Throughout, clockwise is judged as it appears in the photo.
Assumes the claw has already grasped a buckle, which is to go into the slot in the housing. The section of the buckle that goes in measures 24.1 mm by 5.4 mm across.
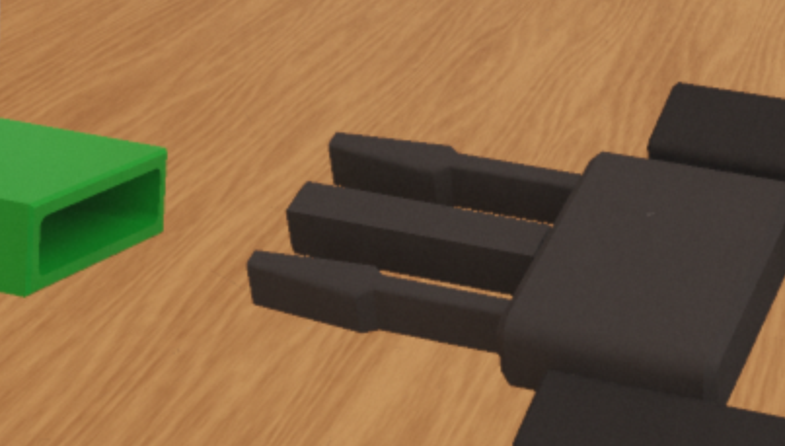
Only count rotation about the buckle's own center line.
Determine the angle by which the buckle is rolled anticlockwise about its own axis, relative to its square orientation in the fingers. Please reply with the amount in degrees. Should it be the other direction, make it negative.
-8
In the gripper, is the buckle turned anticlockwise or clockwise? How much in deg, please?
Clockwise, 8°
